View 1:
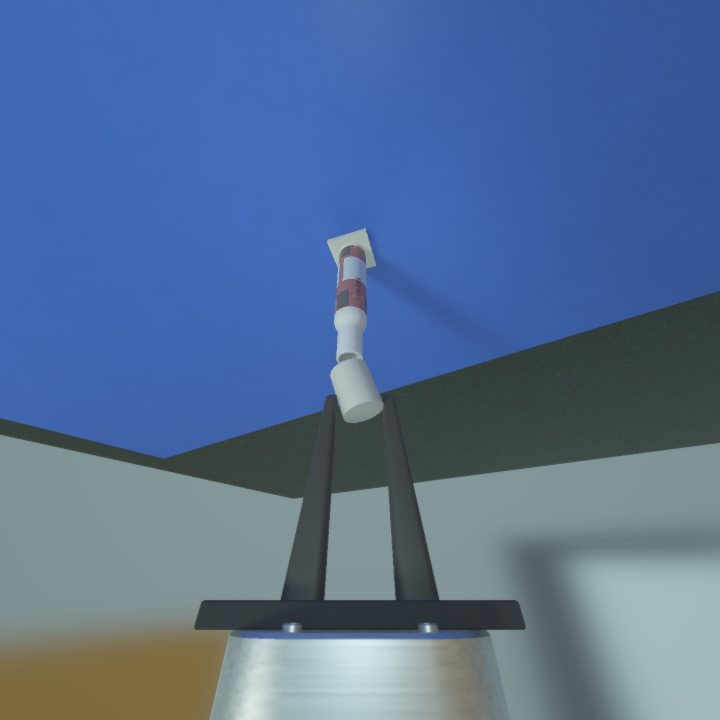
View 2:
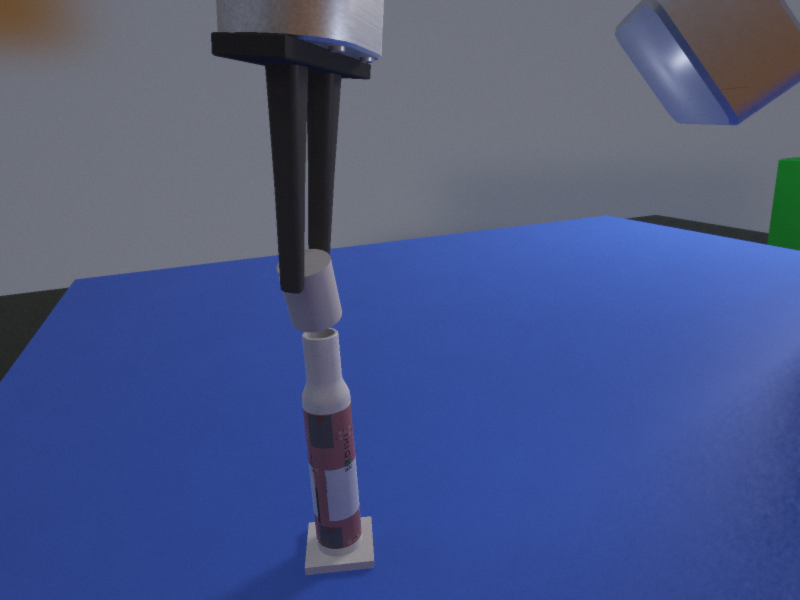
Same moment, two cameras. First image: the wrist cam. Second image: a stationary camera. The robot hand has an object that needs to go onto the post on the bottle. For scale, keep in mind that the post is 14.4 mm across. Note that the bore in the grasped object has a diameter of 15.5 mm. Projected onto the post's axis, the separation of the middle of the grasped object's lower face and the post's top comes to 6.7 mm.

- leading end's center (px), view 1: (348, 370)
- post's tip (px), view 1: (349, 359)
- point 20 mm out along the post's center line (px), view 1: (348, 391)
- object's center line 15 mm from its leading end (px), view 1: (357, 394)
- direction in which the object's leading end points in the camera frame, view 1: [-0.31, -0.77, 0.56]
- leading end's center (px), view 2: (316, 317)
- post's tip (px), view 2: (320, 333)
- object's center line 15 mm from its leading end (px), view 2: (309, 285)
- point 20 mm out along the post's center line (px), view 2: (315, 285)
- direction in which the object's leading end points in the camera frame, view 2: [0.11, 0.82, 0.57]
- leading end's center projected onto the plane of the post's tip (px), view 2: (318, 333)
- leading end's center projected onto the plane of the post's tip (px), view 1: (349, 360)
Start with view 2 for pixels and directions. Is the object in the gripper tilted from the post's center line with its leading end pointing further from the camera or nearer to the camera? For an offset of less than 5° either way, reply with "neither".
further
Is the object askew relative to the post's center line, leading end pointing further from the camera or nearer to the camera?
further
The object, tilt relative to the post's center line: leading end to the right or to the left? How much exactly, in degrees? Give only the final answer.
7° right
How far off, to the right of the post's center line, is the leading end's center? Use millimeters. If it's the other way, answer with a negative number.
-1
